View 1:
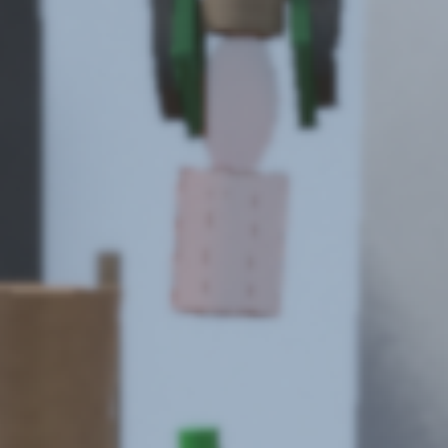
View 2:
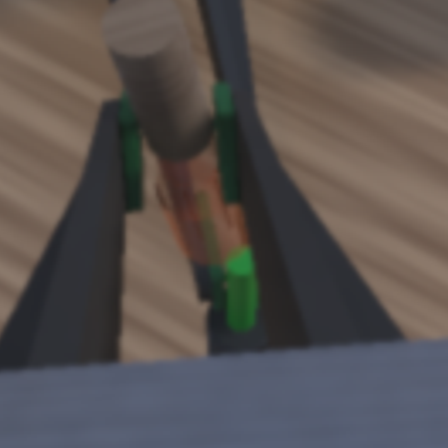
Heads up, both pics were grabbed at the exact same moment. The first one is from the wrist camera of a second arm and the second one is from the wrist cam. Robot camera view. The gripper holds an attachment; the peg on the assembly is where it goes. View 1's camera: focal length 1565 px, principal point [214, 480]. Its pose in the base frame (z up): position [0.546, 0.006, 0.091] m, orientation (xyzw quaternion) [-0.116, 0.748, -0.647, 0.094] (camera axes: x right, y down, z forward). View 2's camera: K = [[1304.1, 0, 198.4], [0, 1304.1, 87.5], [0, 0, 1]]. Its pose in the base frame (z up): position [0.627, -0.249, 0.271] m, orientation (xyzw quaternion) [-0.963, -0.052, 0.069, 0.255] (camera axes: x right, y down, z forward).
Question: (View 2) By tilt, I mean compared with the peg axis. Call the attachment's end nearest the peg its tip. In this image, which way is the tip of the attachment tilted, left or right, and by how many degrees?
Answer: Right, 8.1 degrees

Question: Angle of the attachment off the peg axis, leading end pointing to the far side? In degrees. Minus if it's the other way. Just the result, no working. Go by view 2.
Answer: 0.2
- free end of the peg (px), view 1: [197, 428]

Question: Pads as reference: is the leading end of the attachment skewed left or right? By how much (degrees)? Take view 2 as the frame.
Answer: right, 8.1°
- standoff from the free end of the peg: 13 mm
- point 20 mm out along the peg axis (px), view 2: [242, 206]
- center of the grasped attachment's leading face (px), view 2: [214, 228]
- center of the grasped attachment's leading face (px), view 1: [225, 313]
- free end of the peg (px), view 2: [241, 260]
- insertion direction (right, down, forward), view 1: [0.08, 0.98, 0.16]
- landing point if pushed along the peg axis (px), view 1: [234, 425]
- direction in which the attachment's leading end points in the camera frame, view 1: [-0.06, 0.98, 0.18]
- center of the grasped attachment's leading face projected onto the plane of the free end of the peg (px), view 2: [215, 262]

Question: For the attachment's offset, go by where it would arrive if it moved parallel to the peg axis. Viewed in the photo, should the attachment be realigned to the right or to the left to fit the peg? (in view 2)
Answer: Right

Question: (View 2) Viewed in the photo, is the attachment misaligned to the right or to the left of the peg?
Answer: Left
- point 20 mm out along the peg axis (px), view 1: [184, 256]

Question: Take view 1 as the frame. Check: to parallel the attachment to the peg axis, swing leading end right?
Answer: yes

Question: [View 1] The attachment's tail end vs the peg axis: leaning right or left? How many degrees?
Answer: right, 8.0°
